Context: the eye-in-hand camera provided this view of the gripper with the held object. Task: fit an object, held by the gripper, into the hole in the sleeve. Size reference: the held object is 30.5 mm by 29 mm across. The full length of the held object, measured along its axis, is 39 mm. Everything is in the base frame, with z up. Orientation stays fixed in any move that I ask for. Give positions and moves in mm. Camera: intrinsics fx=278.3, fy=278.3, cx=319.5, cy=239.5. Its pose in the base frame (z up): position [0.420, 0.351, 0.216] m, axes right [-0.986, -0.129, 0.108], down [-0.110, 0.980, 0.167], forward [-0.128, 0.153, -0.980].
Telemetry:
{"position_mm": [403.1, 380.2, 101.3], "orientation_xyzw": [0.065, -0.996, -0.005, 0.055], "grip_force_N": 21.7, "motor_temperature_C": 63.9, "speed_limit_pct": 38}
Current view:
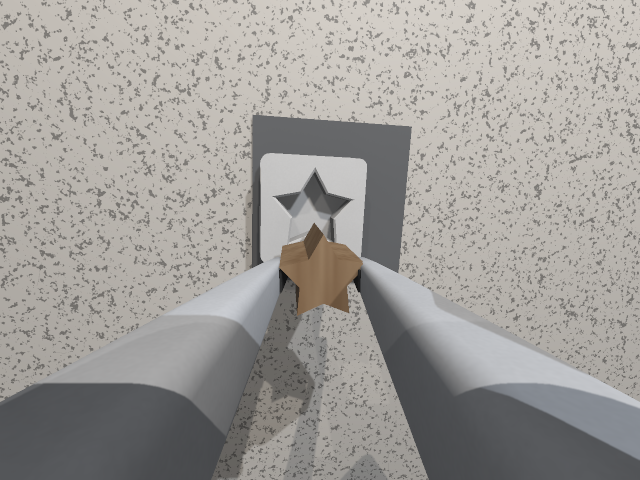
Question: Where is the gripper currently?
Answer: [403.1, 380.2, 101.3]
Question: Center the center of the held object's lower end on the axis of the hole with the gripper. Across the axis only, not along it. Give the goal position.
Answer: [405.2, 359.8, 101.3]
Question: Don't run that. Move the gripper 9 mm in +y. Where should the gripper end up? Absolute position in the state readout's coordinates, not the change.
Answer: [403.1, 389.2, 101.3]
